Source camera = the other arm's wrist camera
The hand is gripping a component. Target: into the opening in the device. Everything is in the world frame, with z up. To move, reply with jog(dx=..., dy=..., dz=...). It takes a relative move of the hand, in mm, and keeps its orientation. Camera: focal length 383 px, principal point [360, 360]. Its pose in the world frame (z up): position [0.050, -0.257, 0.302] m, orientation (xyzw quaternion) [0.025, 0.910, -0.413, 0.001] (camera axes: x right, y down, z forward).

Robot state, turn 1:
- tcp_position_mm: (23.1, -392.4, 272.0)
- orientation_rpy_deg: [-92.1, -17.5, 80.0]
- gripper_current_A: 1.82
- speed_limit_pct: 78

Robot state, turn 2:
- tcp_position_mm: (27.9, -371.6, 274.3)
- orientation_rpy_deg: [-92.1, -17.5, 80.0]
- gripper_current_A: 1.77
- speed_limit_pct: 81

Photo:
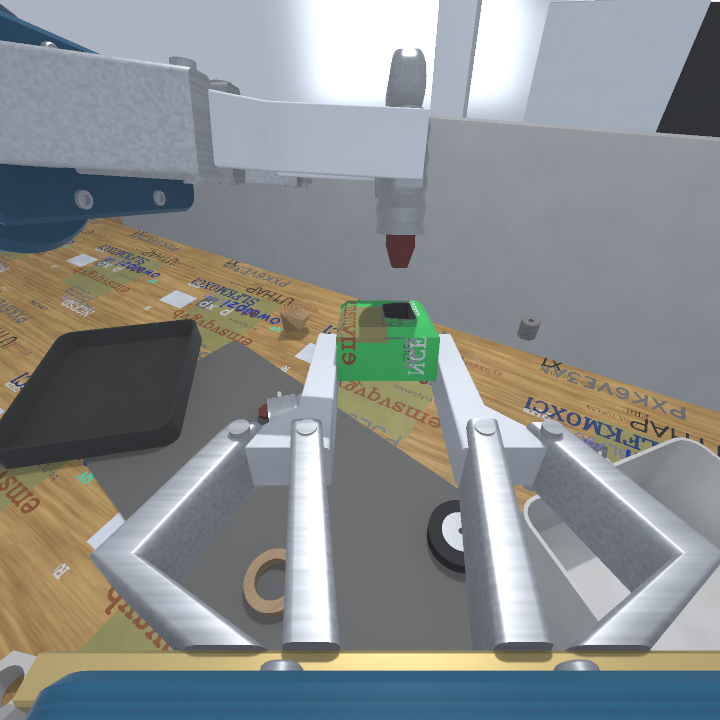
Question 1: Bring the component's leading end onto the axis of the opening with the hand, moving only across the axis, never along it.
jog(dx=-0.4, dy=0.0, dz=0.0)
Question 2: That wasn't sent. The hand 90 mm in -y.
jog(dx=0.0, dy=-90.0, dz=0.0)
